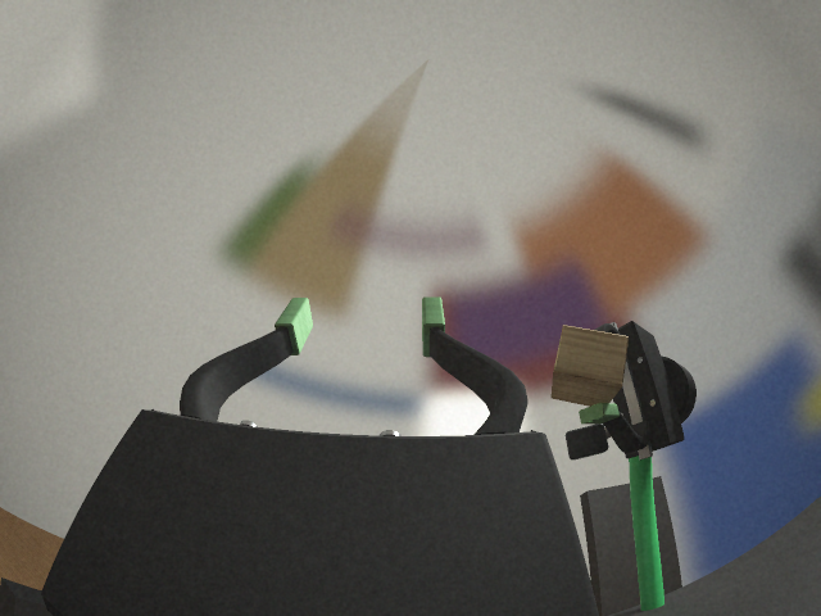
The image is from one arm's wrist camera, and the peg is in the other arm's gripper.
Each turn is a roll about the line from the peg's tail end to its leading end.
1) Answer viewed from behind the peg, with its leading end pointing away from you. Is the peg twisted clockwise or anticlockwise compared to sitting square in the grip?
anticlockwise
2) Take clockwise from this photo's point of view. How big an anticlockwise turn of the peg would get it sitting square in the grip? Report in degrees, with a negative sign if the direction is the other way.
+25
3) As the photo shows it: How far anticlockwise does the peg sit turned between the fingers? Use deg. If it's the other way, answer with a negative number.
-25
